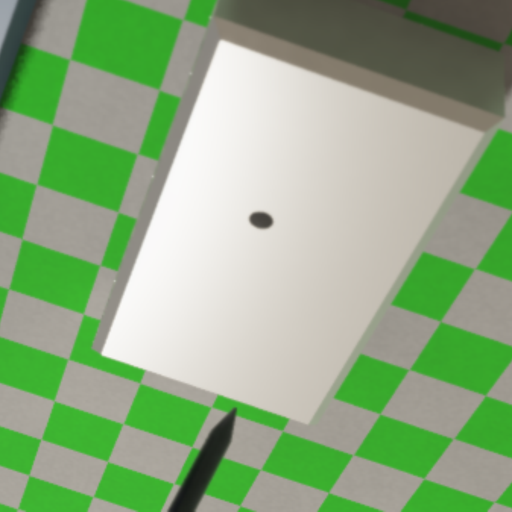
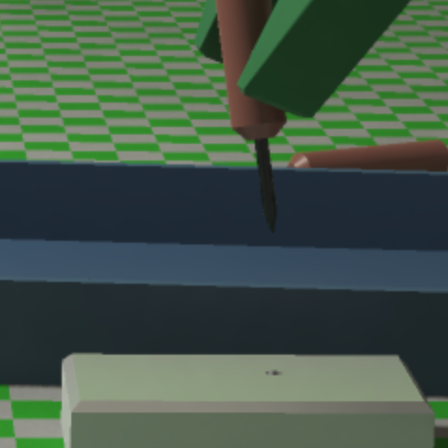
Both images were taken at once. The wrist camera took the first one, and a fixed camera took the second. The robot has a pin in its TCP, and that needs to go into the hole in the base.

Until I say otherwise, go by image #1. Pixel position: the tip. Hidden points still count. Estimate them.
(235, 408)
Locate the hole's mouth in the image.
(261, 220)
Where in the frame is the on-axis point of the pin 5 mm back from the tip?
(209, 457)
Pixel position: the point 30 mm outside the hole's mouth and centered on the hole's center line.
(200, 496)
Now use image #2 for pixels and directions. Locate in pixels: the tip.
(272, 233)
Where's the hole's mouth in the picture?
(274, 373)
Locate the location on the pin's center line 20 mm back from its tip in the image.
(254, 90)
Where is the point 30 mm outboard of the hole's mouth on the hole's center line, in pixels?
(281, 164)
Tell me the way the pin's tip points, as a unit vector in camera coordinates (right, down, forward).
[0.12, 0.99, -0.01]
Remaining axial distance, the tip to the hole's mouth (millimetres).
20.5 mm
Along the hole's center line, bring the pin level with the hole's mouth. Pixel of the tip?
(267, 375)
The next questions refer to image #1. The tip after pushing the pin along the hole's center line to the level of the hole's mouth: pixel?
(272, 232)
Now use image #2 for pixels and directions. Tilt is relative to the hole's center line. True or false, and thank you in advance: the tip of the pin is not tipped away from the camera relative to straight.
True
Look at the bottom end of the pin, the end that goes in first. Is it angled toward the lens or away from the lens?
toward
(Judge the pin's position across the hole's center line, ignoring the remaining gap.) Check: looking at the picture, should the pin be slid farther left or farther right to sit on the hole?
Farther right
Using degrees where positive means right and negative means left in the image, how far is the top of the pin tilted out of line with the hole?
-9.2°
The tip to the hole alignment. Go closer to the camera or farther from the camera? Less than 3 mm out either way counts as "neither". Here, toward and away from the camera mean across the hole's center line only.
neither
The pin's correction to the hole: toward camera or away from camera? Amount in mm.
Away from camera, 1.6 mm.
